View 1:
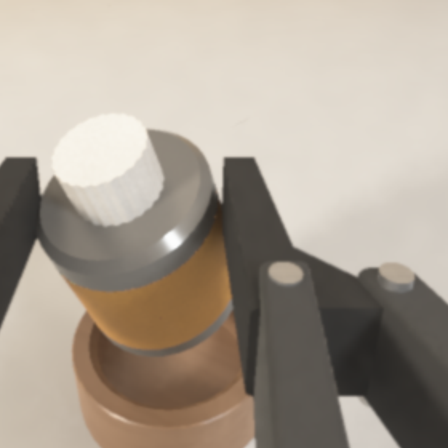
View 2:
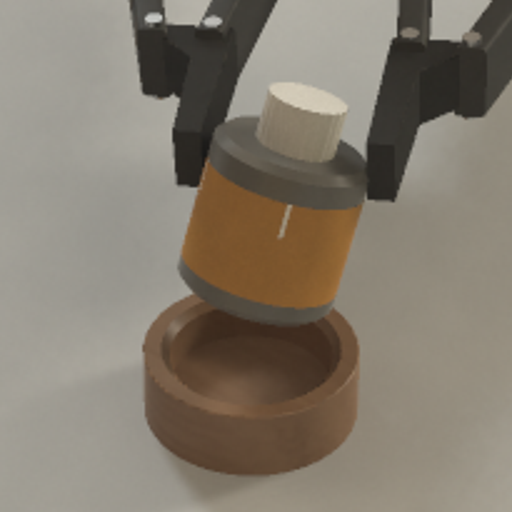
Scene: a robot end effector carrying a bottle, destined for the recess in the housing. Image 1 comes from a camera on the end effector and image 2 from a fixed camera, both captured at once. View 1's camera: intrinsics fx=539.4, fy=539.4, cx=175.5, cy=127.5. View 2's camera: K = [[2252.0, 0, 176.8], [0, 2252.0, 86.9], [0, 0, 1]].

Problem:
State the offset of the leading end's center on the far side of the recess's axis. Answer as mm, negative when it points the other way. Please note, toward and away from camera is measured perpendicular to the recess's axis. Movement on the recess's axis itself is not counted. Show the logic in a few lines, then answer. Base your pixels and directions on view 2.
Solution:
View 2: leading end at (252, 292), recess at (251, 347)
View 1: leading end at (166, 284), recess at (171, 334)
Let g be the gap along the axis, d the offset away from view 2's camera, and s the offset to the right in view 2
s ≈ 0.3 mm
In view 2 it looks 13.2 mm out along the axis: 0.79 g + 0.62 d = 13.2
In view 1 it looks 11.8 mm out along the axis: 0.67 g - 0.73 d - 0.09 s = 11.8
Solving: g = 17.1 mm, d = -0.5 mm
Answer: -0.5

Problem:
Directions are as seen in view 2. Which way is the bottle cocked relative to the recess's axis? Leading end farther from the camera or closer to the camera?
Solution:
Closer

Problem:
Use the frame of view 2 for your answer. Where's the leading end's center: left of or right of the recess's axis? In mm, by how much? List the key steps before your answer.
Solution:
Leading end at (252, 292), recess at (251, 347)
Gap along the axis ≈ 17.1 mm
Pushed straight in, it lands at (252, 348)
Its miss has a component of 1.3 px right
Scale that way ≈ 4.11 px/mm
Offset = 1.3 / 4.11 = 0.3 mm
Answer: Right, 0.3 mm

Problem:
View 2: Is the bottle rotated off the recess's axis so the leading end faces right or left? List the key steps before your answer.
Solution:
Leading end at (252, 292)
50 mm back along its center line: (307, 100)
If it were straight, that would be at (254, 115)
The difference has a component of 54.2 px right
At about 4.35 px/mm, that's 54.2 / 4.35 = 12.5 mm
Its rear end leans asin(12.5 / 50) = 14° that way, so its leading end points left
Answer: Left

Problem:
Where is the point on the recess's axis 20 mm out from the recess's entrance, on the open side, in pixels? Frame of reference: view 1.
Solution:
(167, 277)

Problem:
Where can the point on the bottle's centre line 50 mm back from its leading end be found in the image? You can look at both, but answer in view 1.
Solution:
(99, 149)

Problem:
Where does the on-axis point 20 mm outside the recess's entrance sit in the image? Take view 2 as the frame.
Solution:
(251, 281)

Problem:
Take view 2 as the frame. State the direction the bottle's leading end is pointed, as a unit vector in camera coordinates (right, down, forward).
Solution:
[-0.25, 0.92, 0.31]

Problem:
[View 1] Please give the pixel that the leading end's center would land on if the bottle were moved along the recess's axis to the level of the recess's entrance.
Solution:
(170, 333)

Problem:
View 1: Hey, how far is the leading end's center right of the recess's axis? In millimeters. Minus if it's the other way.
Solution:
-0.4
